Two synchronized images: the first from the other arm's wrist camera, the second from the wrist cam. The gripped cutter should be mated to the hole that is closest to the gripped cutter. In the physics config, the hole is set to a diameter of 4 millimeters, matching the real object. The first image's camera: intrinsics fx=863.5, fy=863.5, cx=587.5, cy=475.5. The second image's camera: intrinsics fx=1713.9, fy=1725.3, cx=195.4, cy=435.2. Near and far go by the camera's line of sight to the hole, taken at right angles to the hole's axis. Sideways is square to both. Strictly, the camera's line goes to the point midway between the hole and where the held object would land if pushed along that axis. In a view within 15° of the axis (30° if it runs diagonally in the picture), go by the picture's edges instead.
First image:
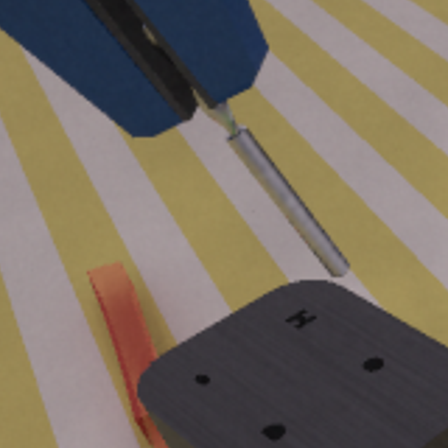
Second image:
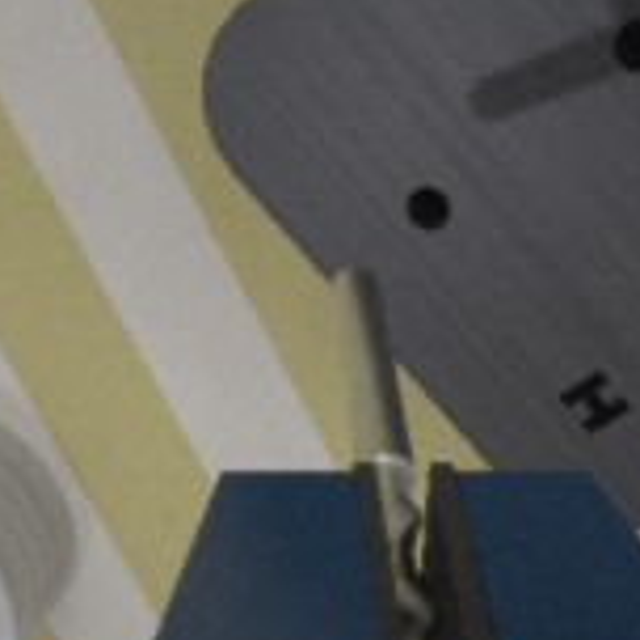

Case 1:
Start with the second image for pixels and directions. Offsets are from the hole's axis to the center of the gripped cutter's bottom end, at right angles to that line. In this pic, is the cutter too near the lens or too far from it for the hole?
Too near
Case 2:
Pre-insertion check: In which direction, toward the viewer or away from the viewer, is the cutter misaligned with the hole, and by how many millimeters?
Toward the viewer, 2.3 mm
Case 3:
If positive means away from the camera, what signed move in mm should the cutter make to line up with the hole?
+2.3 mm
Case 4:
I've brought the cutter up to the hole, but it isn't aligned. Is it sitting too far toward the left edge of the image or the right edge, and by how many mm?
The left edge, 1.7 mm
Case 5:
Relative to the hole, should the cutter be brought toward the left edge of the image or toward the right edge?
It should be brought toward the right edge.
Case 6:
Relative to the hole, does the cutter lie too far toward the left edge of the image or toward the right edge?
It lies too far toward the left edge.
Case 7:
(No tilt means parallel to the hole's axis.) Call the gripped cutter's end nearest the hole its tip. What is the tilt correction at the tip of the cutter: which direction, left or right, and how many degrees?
Right, 18°
